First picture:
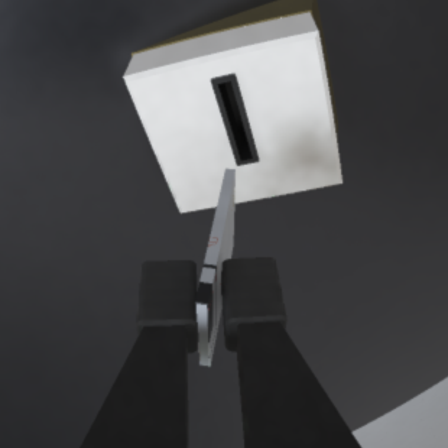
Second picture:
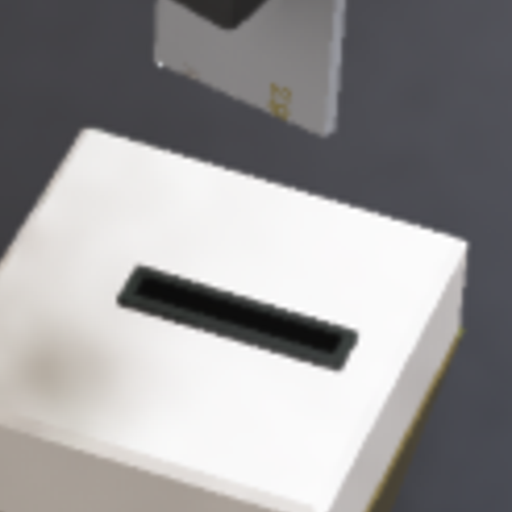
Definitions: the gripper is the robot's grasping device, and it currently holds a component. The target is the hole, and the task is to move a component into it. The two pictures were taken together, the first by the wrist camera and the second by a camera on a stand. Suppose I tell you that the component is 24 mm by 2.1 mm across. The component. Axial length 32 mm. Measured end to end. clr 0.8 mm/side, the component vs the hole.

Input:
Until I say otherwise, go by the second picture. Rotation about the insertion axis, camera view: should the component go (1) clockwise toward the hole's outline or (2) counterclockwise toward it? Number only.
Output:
2
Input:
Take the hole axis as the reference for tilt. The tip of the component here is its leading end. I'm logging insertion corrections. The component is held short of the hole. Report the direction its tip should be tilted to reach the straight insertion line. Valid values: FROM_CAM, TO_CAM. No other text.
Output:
FROM_CAM
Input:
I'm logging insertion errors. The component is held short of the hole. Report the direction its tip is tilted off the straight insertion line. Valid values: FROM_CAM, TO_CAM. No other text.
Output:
TO_CAM
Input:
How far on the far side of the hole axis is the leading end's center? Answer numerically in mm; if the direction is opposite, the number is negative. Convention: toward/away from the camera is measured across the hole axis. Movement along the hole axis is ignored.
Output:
2.1
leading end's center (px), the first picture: (229, 209)
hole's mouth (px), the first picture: (236, 123)
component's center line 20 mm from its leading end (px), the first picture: (214, 284)
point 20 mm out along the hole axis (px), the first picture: (236, 167)
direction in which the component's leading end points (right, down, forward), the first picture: [0.18, -0.65, 0.74]
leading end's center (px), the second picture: (244, 96)
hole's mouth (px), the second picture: (238, 314)
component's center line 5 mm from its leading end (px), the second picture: (246, 59)
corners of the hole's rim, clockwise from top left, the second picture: (144, 275), (344, 335), (333, 355), (133, 294)
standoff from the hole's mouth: 32.4 mm
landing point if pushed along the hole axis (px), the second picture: (231, 302)
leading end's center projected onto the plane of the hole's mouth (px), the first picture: (231, 129)
